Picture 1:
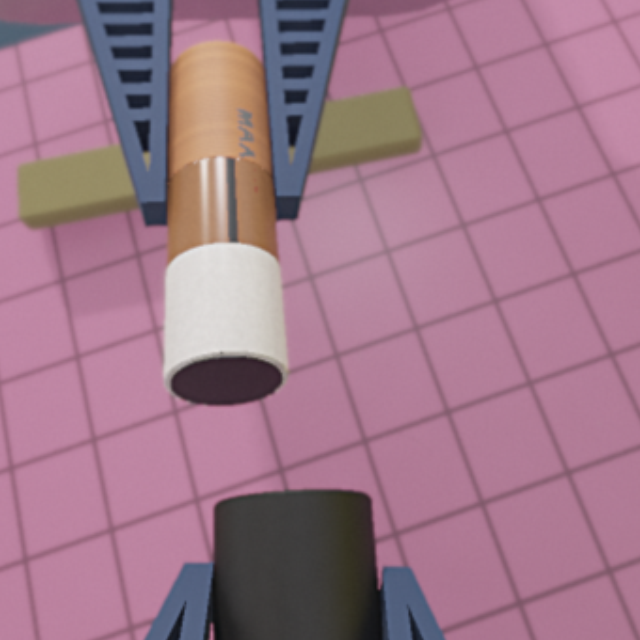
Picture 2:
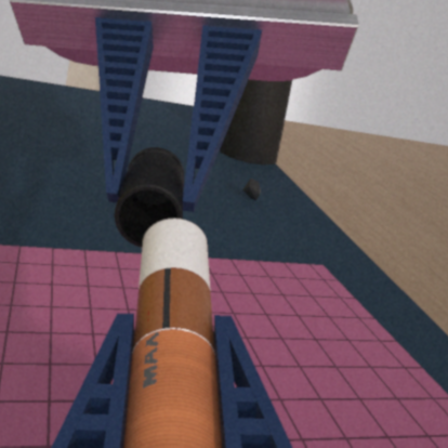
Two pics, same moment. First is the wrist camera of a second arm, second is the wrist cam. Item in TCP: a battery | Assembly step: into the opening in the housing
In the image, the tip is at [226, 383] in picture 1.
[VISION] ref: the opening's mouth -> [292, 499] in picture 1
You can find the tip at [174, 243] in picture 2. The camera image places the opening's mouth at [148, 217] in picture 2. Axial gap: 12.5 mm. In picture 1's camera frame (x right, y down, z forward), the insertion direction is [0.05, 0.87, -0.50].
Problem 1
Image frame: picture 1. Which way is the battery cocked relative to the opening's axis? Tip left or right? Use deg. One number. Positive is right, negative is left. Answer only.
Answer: 2
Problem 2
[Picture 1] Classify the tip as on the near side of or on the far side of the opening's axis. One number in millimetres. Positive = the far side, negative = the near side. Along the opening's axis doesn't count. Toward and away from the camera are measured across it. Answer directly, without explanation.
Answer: -1
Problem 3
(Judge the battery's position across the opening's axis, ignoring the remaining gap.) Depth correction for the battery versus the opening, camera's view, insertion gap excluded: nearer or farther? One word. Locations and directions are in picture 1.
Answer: farther
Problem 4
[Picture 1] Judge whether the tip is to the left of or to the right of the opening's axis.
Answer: left
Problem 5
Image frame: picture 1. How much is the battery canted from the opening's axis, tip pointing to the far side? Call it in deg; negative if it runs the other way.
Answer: -11
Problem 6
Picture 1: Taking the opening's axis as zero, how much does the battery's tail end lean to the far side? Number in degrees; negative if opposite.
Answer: 11
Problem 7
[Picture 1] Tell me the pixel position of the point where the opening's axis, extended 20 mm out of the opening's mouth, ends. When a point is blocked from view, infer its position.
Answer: [285, 318]
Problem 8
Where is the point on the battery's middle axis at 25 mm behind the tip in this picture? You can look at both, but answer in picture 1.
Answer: [221, 206]
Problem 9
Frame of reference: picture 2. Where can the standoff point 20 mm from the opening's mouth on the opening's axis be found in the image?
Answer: [140, 264]
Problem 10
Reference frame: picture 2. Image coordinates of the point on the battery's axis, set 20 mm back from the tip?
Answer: [174, 320]
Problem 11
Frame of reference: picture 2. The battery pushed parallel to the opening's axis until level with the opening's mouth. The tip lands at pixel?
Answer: [176, 216]
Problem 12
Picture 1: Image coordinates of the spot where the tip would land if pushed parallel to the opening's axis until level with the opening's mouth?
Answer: [227, 501]
